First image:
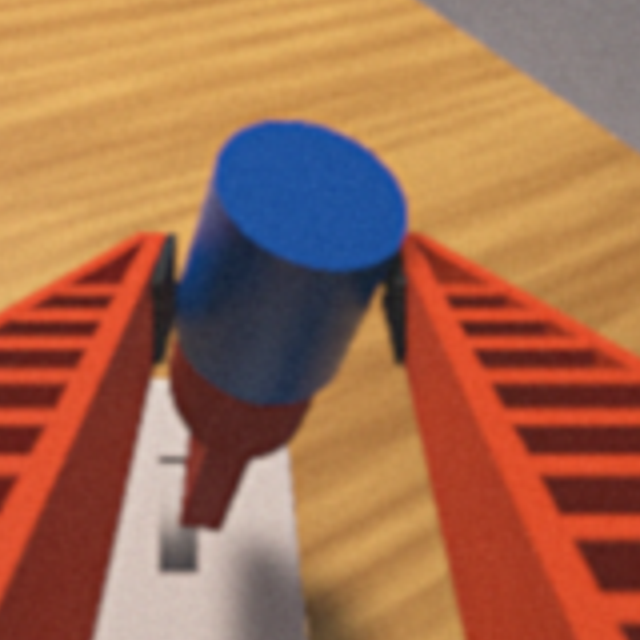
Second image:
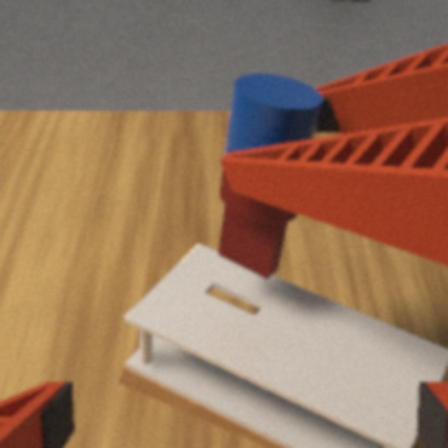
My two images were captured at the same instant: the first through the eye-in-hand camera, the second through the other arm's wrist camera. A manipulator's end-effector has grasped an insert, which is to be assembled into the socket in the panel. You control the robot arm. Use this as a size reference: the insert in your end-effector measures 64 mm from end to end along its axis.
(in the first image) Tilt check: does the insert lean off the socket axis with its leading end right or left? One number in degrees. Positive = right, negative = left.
-6
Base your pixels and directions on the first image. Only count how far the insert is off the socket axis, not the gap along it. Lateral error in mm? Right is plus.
2.8 mm
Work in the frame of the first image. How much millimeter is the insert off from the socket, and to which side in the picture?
2.8 mm to the right
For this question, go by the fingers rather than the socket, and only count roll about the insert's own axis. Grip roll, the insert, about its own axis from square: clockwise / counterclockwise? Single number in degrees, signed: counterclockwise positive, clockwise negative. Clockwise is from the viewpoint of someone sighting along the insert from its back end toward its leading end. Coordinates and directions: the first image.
-1
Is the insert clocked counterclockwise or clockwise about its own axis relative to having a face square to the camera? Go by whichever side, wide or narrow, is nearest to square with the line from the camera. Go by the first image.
counterclockwise
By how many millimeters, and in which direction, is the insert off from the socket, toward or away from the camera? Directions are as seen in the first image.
2.1 mm toward the camera
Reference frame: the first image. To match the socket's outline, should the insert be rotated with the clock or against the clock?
against
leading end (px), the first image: [203, 471]
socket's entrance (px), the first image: [178, 512]
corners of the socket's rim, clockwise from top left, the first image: [158, 456], [197, 457], [200, 573], [157, 573]
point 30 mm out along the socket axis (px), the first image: [197, 408]
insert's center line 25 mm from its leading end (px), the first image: [239, 377]
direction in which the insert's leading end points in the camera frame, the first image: [-0.26, 0.76, 0.60]
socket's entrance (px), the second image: [233, 298]
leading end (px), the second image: [247, 263]
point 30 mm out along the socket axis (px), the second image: [241, 234]
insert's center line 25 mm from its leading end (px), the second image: [258, 203]
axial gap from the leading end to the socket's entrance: 0.0166 m
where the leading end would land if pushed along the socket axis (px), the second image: [243, 297]
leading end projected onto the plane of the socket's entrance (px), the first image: [192, 525]
